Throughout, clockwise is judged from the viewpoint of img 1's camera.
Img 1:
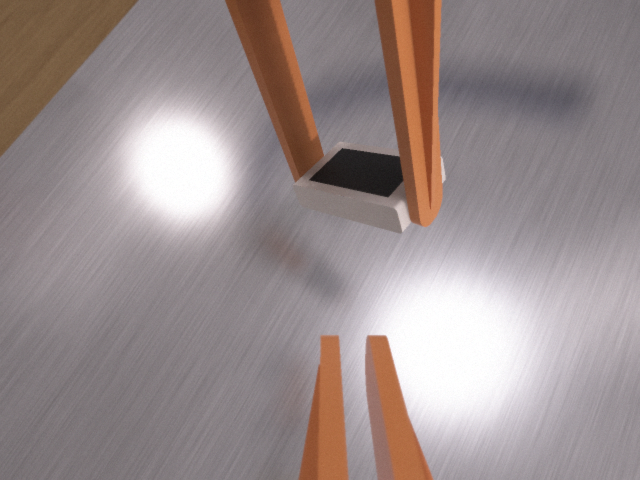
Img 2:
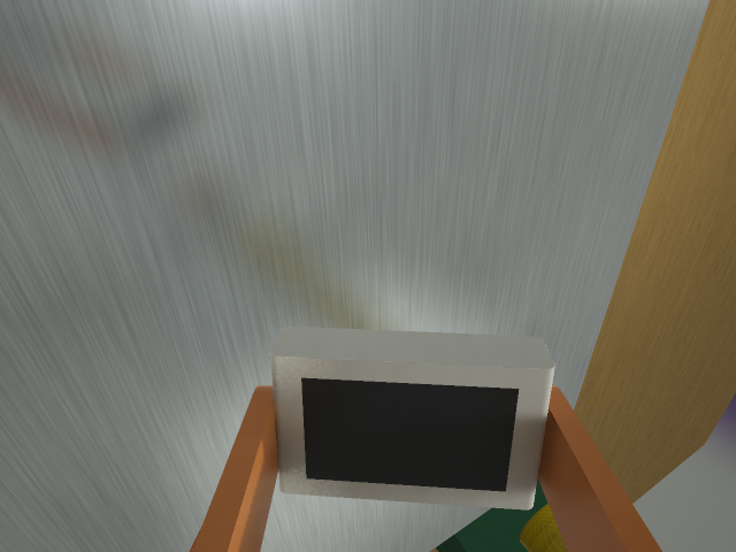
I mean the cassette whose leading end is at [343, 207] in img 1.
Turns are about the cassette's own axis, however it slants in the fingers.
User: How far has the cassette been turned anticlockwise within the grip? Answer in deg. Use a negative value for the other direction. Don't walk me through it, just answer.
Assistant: 5
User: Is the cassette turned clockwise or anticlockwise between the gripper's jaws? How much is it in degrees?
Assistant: Anticlockwise, 5 degrees
